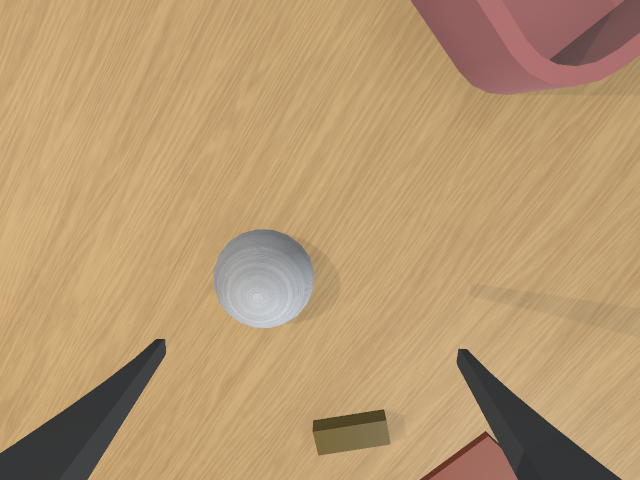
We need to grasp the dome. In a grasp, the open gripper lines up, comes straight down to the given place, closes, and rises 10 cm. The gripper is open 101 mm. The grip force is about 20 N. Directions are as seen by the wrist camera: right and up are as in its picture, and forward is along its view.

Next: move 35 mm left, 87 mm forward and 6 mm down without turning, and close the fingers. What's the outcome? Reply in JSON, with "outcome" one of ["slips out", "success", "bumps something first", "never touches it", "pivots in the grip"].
{"outcome": "never touches it"}

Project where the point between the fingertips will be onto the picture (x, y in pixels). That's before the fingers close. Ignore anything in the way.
(252, 318)
